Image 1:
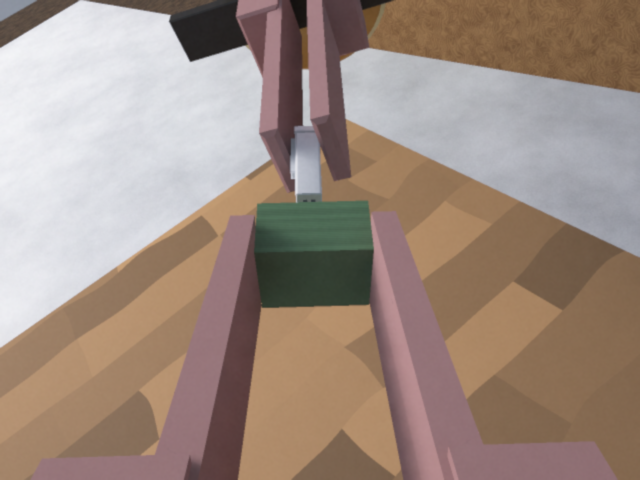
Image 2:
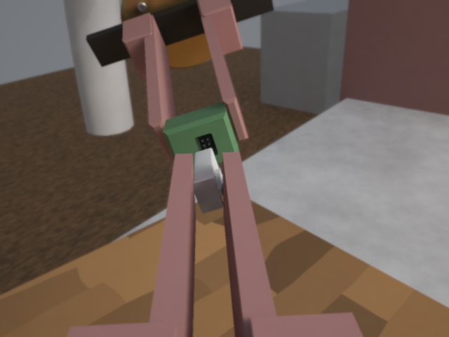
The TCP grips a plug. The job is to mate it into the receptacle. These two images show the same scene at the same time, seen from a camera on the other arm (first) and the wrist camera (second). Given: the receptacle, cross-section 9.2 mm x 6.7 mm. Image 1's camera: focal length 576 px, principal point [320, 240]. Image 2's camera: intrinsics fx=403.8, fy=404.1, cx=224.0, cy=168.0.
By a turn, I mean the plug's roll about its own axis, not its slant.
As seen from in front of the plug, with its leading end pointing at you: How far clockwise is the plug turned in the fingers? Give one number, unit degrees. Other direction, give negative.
16
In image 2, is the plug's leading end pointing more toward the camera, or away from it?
away
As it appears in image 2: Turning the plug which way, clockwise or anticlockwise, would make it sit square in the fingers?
clockwise
